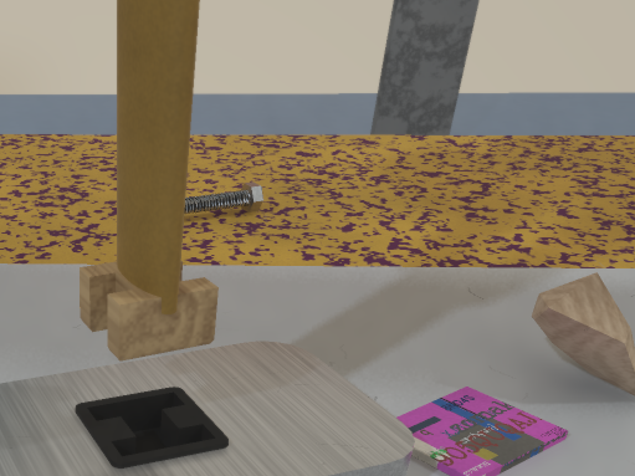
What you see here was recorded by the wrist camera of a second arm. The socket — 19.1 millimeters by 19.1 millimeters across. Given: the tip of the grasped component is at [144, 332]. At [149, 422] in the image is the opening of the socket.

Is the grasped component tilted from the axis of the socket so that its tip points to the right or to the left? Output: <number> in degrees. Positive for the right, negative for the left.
0
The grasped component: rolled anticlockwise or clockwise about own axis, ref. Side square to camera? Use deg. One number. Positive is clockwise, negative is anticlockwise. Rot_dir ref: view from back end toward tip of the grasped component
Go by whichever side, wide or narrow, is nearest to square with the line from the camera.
-26
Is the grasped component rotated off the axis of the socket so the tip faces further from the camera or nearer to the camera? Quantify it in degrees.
0°
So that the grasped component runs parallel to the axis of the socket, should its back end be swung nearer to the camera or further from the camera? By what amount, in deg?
0°
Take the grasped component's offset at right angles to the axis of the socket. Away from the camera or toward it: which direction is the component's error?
Away from the camera.
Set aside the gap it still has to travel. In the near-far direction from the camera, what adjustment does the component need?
Move it nearer the camera.
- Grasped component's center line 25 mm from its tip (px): [149, 199]
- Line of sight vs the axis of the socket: 59°
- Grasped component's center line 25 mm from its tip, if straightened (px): [150, 198]
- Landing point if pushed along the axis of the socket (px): [141, 417]
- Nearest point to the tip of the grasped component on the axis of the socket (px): [153, 337]
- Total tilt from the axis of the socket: 1°
